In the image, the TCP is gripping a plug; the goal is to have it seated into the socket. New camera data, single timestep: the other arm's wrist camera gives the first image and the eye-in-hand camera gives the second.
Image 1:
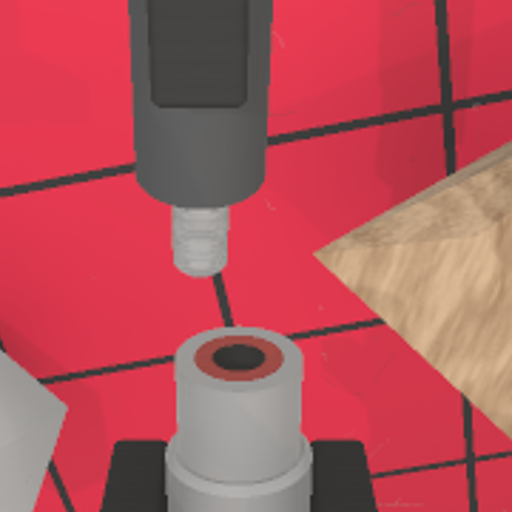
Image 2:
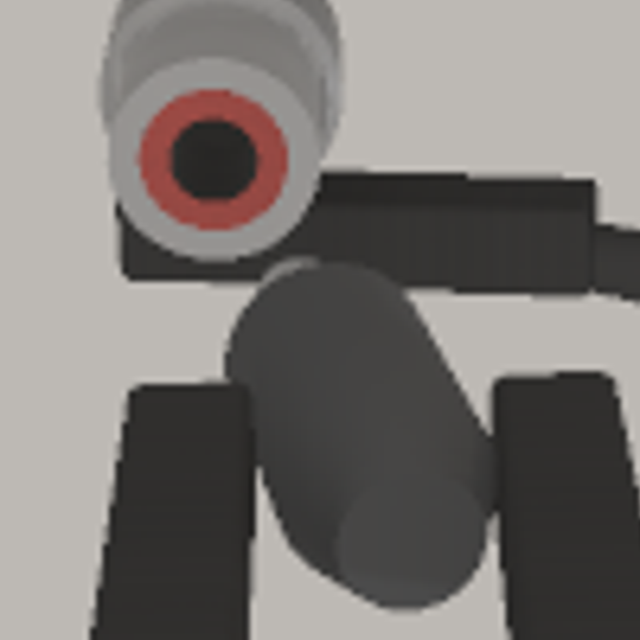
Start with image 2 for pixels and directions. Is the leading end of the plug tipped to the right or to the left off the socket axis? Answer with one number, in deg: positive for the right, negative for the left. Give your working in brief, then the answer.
Leading end at [296, 294]
30 mm back along its center line: [389, 493]
If it were straight, that would be at [289, 511]
The difference has a component of 98.5 px to the right
At about 18.6 px/mm, that's 98.5 / 18.6 = 5.3 mm
Its rear end leans asin(5.3 / 30) = 10° that way, so its leading end points to the left
=> -10
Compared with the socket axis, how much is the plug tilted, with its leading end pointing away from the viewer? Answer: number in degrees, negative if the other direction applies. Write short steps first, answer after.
Leading end at [296, 294]
30 mm back along its center line: [389, 493]
If it were straight, that would be at [289, 511]
The difference has a component of 21.3 px toward the viewer
At about 16.58 px/mm, that's 21.3 / 16.58 = 1.3 mm
Its rear end leans asin(1.3 / 30) = 2° that way, so its leading end points away from the viewer
=> 2
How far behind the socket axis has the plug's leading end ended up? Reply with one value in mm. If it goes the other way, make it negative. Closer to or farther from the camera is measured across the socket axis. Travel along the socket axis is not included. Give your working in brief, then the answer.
Image 2: leading end at [296, 294], socket at [213, 160]
Image 1: leading end at [200, 265], socket at [238, 357]
Let g be the gap along the axis, d the offset away from image 2's camera, and s the offset to the right in image 2
s ≈ 5.9 mm
In image 2 it looks 7.7 mm out along the axis: 0.35 g + 0.94 d - 0.04 s = 7.7
In image 1 it looks 9.2 mm out along the axis: 0.86 g + 0.06 d - 0.51 s = 9.2
Solving: g = 14.0 mm, d = 3.2 mm
=> 3.2
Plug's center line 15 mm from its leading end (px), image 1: [200, 134]
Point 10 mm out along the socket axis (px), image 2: [207, 215]
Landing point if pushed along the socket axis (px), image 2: [298, 213]
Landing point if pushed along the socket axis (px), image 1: [202, 384]
